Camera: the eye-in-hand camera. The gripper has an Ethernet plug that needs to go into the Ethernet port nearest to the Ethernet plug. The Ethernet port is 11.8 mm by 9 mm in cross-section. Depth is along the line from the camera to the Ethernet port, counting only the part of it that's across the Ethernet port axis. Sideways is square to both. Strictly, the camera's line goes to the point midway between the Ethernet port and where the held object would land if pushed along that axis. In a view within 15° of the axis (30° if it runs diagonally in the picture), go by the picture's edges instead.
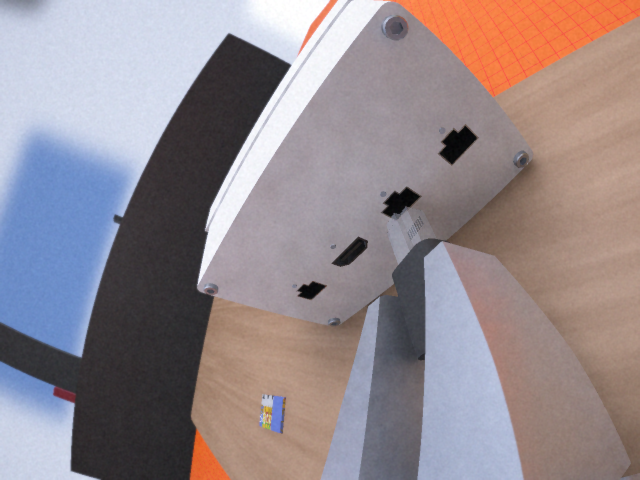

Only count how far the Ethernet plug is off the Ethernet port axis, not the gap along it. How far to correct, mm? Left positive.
-1 mm
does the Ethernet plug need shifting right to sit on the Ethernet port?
yes
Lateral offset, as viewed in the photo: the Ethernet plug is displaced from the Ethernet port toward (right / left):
Left
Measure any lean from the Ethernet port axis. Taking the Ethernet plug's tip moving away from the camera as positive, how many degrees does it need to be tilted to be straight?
3.0°
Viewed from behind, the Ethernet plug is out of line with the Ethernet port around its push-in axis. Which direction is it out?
Counterclockwise
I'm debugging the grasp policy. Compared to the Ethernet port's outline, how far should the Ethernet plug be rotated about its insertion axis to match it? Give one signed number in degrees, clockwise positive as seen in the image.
14.5°
